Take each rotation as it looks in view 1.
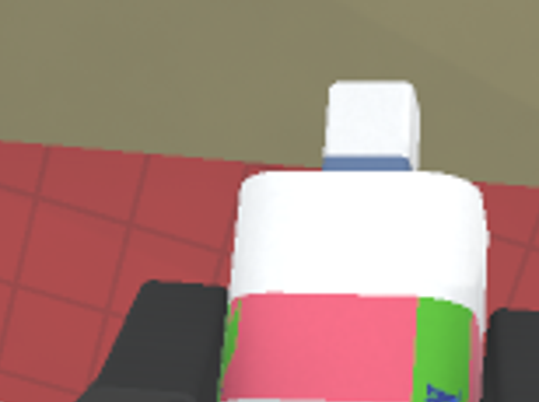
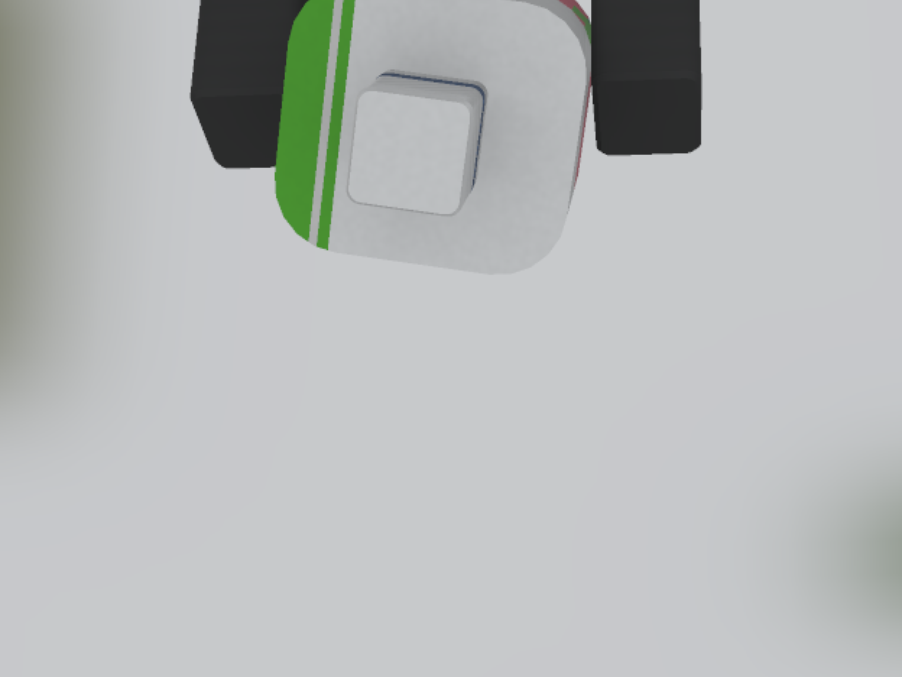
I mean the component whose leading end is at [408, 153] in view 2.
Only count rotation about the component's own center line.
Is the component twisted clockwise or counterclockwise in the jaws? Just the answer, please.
counterclockwise

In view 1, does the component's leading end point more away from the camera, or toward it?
away

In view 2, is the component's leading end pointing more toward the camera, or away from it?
toward

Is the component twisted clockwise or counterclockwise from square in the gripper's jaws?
counterclockwise
